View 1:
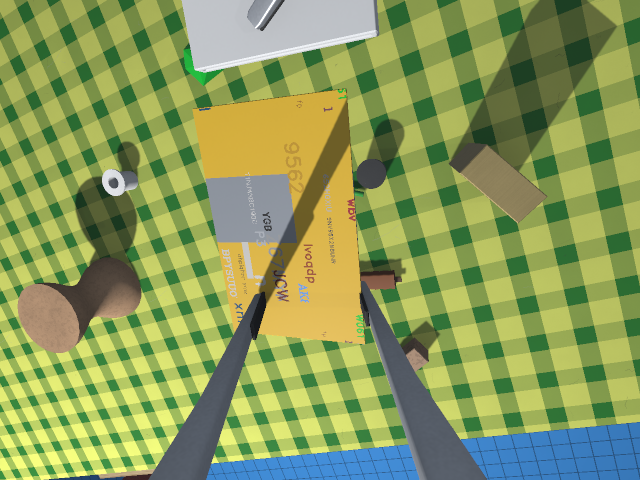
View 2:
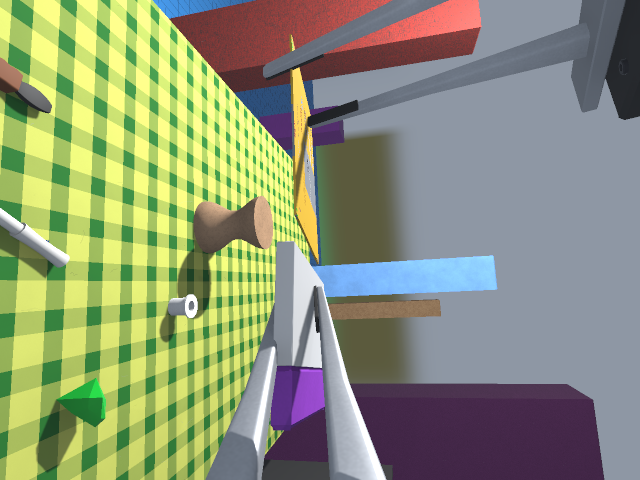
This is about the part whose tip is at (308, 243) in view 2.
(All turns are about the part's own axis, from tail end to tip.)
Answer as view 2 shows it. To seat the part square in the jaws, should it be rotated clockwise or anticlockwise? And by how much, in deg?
20.1° anticlockwise
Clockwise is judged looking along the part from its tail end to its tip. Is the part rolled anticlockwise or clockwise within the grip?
Anticlockwise
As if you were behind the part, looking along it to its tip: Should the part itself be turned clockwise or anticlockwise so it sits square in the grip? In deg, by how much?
20.1° clockwise
